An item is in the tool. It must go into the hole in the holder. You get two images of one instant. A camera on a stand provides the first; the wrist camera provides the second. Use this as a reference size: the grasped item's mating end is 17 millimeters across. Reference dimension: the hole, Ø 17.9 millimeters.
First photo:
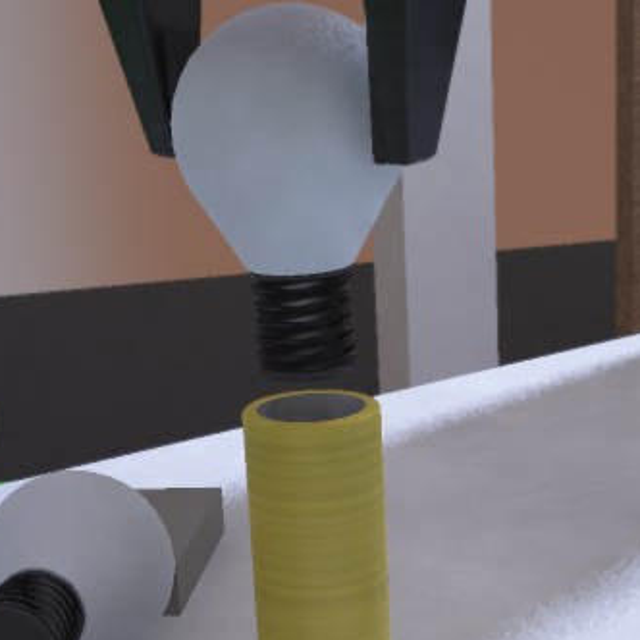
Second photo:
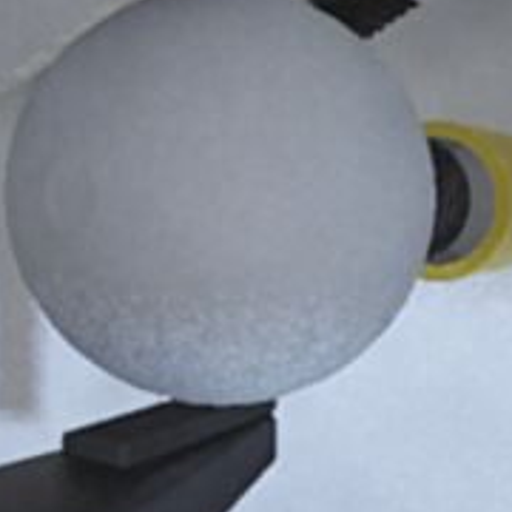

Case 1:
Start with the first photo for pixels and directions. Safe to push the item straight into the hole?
Yes. It's lined up and straight, so push it straight in.
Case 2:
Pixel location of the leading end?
(307, 368)
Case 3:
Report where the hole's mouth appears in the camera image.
(311, 407)
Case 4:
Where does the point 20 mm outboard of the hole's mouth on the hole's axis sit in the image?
(304, 285)
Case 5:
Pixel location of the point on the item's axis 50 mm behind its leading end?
(285, 50)
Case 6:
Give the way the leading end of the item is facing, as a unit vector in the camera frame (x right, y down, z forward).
[0.06, 0.95, 0.31]
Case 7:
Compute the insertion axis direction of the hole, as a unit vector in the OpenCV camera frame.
[0.05, 0.95, 0.29]
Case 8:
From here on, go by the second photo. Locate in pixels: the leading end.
(414, 198)
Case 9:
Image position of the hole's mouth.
(434, 201)
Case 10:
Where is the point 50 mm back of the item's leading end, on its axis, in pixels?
(139, 196)
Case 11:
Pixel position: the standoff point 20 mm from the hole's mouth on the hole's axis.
(367, 201)
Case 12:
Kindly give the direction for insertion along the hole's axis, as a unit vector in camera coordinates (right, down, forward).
[0.40, -0.03, 0.92]
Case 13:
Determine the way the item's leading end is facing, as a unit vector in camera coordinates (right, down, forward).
[0.42, -0.03, 0.91]
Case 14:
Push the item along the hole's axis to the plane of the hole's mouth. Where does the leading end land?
(433, 198)
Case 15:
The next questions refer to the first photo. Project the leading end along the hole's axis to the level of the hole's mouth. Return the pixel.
(309, 407)
